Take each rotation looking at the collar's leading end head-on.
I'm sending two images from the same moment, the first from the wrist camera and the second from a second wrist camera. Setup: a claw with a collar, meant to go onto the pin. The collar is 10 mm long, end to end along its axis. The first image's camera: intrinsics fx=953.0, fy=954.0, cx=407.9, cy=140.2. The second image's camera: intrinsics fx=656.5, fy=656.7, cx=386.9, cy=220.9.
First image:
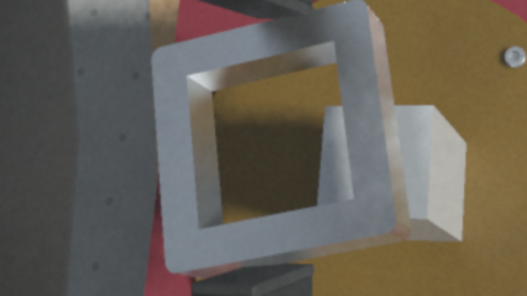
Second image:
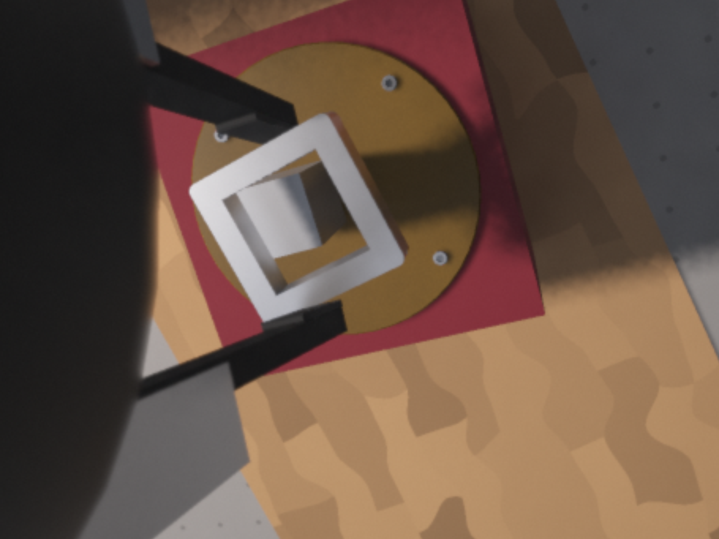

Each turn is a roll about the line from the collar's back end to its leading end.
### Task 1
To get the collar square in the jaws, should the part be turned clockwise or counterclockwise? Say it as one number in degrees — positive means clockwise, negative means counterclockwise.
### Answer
-12
